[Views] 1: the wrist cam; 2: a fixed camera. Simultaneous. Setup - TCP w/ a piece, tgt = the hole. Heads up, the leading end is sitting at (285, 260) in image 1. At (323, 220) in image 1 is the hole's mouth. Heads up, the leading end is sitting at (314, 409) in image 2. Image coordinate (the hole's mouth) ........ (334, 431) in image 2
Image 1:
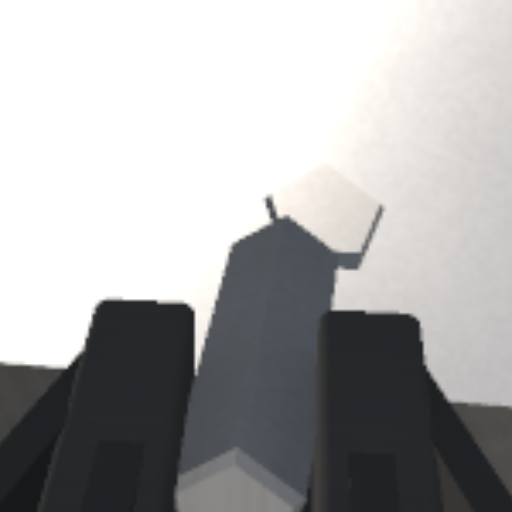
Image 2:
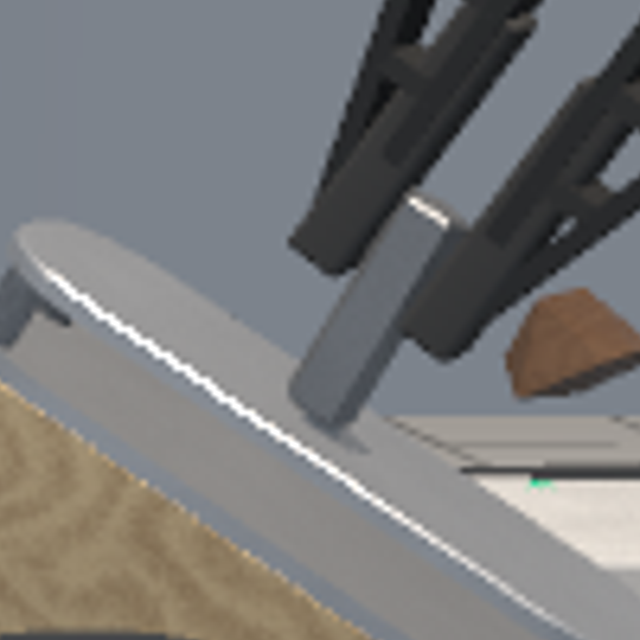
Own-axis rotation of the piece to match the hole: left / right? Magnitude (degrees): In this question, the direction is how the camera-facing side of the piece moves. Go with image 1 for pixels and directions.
0°
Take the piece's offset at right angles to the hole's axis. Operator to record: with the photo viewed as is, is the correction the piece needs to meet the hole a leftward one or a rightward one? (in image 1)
Rightward
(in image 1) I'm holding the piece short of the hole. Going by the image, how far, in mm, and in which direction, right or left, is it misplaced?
2.5 mm, left
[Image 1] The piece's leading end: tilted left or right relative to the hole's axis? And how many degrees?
Right, 1°
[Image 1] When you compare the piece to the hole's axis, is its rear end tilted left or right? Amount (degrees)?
Left, 1°
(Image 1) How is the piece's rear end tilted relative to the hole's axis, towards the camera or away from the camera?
Away
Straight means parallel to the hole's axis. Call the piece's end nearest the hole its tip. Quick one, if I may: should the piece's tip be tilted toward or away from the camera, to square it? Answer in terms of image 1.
Away
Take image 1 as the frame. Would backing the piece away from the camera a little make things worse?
Yes
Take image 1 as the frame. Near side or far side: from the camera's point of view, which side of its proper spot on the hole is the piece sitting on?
Far side
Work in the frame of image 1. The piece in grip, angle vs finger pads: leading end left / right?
Right
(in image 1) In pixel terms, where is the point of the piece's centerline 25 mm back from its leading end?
(237, 498)
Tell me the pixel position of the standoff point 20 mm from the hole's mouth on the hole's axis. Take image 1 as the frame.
(304, 379)
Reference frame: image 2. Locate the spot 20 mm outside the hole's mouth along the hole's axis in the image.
(432, 280)
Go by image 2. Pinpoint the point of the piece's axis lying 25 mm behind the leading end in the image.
(430, 217)
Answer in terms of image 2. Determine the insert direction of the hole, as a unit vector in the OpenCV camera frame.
[-0.51, 0.82, 0.26]
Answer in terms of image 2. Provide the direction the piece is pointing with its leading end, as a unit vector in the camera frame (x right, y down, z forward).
[-0.47, 0.83, 0.30]
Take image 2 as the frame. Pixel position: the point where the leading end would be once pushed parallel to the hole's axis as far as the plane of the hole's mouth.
(307, 420)
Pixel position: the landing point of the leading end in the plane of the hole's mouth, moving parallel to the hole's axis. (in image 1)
(287, 250)
